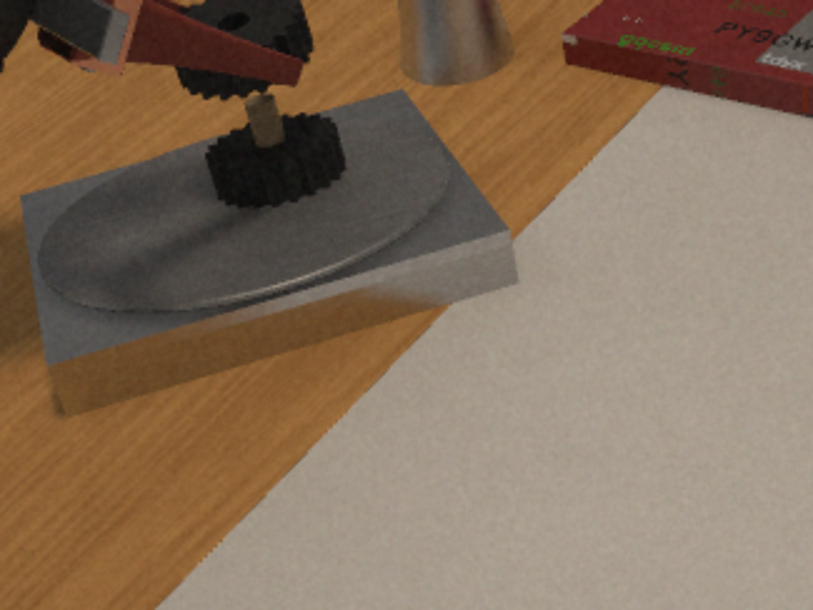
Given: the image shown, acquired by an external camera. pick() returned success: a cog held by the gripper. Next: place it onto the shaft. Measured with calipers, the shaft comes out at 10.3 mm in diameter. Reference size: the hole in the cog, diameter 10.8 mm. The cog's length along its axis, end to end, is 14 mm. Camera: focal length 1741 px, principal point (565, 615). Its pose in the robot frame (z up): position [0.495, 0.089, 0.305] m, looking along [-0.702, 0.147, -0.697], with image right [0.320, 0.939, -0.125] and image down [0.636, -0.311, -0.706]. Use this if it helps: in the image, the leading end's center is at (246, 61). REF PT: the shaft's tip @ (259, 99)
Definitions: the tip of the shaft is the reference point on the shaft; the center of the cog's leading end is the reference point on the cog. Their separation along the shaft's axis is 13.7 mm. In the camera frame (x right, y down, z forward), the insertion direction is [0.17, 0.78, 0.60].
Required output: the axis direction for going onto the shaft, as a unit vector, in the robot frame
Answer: [0.13, 0.00, -0.99]

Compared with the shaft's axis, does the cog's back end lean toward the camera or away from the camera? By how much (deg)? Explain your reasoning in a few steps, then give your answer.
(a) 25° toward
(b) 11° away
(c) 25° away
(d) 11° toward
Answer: If it were straight, the cog would be seen about 73° from end-on
It's seen about 62° from end-on
Its back end leans 73 - 62 = 11° toward the camera, so its leading end points away from the camera
=> d

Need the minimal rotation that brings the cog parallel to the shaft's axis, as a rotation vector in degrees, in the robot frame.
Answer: [-4, -10, -1]

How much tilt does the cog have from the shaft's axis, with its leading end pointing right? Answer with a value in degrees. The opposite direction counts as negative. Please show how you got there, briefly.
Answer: Leading end at (246, 61)
10 mm back along its center line: (237, 33)
If it were straight, that would be at (238, 30)
The difference has a component of 1.7 px left
At about 3.14 px/mm, that's 1.7 / 3.14 = 0.5 mm
Its back end leans asin(0.5 / 10) = 3° that way, so its leading end points right
=> 3

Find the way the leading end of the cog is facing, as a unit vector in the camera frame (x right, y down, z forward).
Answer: [0.17, 0.65, 0.74]

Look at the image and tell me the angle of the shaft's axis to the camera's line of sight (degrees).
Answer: 71

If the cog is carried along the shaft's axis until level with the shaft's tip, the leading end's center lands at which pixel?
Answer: (258, 101)
